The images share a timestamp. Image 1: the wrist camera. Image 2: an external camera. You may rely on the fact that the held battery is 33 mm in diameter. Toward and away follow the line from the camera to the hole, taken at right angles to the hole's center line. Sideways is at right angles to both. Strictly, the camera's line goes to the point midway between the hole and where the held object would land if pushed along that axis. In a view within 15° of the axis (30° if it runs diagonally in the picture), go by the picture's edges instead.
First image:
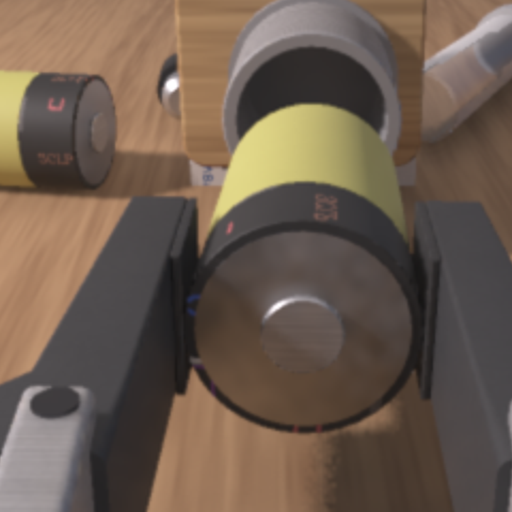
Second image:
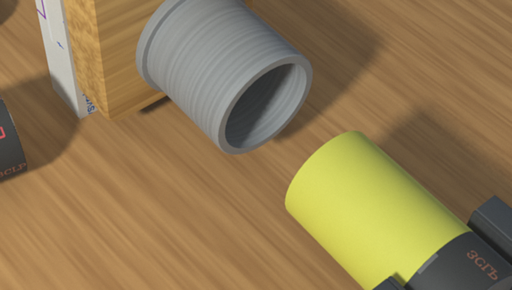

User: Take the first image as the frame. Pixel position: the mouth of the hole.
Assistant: (311, 121)
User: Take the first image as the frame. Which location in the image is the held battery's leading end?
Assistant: (312, 185)
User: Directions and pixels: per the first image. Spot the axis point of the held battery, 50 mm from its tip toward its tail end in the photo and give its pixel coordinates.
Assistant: (305, 297)
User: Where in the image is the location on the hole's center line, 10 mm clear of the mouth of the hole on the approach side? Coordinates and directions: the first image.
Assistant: (311, 135)
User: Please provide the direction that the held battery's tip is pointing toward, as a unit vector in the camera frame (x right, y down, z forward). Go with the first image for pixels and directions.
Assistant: [0.02, -0.35, 0.93]
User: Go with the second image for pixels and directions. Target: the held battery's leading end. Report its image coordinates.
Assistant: (325, 172)
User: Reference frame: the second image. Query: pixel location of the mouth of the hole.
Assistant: (266, 106)
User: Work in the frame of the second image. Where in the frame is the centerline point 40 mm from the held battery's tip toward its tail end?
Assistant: (420, 262)
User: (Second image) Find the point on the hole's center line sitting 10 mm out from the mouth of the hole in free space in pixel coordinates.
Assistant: (287, 126)
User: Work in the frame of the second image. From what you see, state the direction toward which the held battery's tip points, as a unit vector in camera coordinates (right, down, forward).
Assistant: [-0.63, -0.62, 0.47]
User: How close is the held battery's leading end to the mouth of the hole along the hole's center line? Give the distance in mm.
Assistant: 28.2 mm
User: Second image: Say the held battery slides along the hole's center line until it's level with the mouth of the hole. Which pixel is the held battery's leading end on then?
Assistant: (266, 116)
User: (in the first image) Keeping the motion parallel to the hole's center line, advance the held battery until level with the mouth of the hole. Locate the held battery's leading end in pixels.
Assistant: (313, 142)
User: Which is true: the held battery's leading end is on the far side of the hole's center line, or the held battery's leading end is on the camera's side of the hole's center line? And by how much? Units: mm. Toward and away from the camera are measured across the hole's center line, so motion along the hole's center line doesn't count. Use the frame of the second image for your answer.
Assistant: far side, 4.2 mm
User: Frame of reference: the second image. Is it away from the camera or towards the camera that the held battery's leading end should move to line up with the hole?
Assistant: towards
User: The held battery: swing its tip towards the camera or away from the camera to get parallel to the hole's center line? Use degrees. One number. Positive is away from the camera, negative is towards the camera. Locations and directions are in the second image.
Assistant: -1
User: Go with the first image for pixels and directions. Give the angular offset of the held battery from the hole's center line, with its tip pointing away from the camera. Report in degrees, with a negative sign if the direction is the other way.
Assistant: 1
